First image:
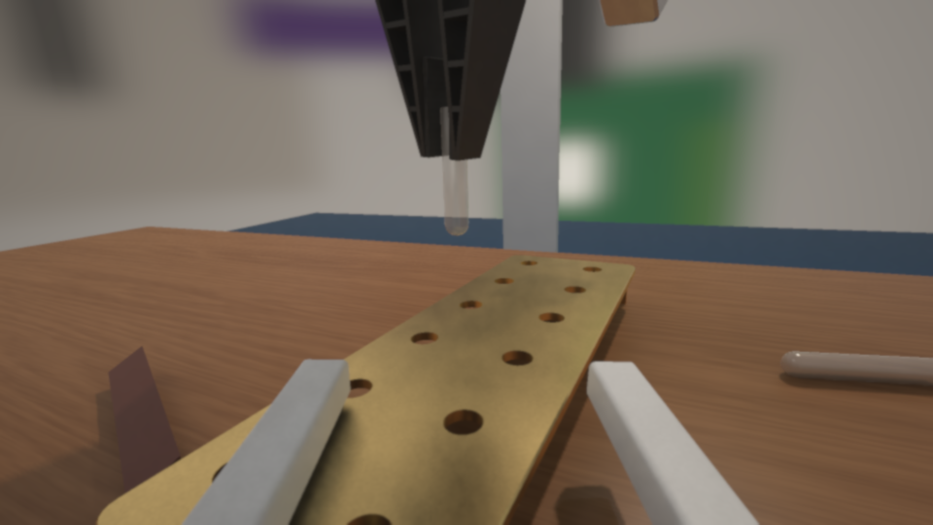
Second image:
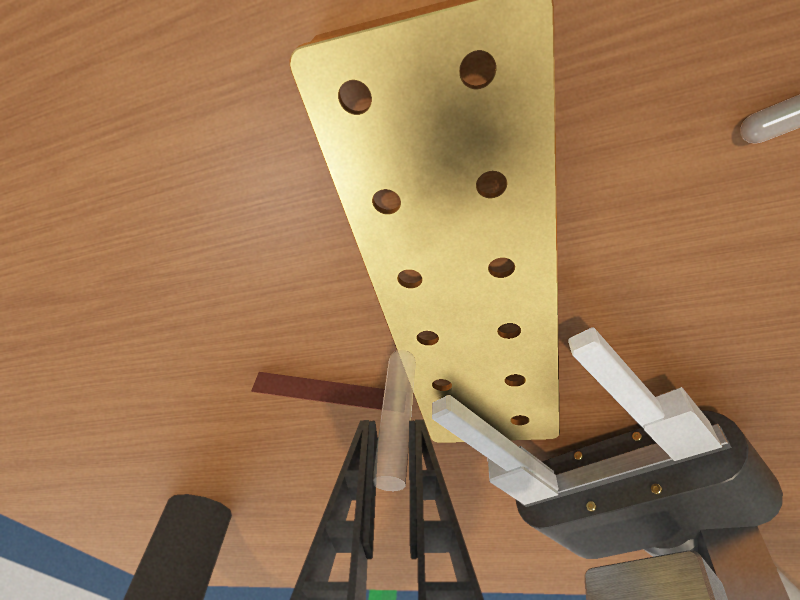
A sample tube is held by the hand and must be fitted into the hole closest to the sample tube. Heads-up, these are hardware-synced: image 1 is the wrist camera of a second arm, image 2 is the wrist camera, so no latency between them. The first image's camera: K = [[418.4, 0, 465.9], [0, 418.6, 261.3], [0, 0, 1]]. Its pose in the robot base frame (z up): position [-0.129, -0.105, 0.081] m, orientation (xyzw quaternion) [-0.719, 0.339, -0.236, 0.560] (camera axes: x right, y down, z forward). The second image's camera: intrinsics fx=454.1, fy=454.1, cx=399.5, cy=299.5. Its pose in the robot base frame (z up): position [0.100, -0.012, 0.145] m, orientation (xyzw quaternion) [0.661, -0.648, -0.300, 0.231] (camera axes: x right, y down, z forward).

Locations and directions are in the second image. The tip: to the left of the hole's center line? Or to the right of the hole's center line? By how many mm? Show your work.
Tip at (403, 352), hole at (409, 279)
Gap along the axis ≈ 29.6 mm
Pushed straight in, it lands at (410, 291)
Its miss has a component of 2.2 px right
Scale that way ≈ 2.68 px/mm
Offset = 2.2 / 2.68 = 0.8 mm
=> 0.8 mm right
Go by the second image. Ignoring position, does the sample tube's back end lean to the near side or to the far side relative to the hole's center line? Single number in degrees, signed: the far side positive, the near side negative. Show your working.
If it were straight, the sample tube would be seen about 51° from end-on
It's seen about 50° from end-on
Its back end leans 51 - 50 = 1° to the near side, so its tip points to the far side
=> -1
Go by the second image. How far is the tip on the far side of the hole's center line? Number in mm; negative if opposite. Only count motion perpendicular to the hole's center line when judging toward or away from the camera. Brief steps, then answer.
The second image: tip at (403, 352), hole at (409, 279)
The first image: tip at (457, 235), hole at (470, 304)
Let g be the gap along the axis, d the offset away from the second image's camera, and s the offset to the right in the second image
s ≈ 0.8 mm
In the second image it looks 24.5 mm out along the axis: 0.66 g + 0.75 d = 24.5
In the first image it looks 25.9 mm out along the axis: 0.93 g - 0.25 d - 0.26 s = 25.9
Solving: g = 29.8 mm, d = 6.4 mm
=> 6.4
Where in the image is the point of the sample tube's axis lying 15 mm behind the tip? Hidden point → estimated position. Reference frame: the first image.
(455, 194)
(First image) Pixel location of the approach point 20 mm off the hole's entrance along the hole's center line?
(469, 256)
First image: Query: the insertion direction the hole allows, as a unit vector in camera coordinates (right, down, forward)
[0.04, 0.96, 0.26]
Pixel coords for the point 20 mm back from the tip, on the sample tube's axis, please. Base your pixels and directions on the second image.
(397, 404)
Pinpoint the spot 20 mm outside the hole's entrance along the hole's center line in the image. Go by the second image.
(404, 318)
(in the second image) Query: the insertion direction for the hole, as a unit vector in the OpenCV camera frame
[0.10, -0.69, 0.71]
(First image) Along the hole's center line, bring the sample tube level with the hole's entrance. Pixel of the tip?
(460, 309)
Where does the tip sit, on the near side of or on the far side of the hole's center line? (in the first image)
near side
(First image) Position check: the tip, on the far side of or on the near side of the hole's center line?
near side
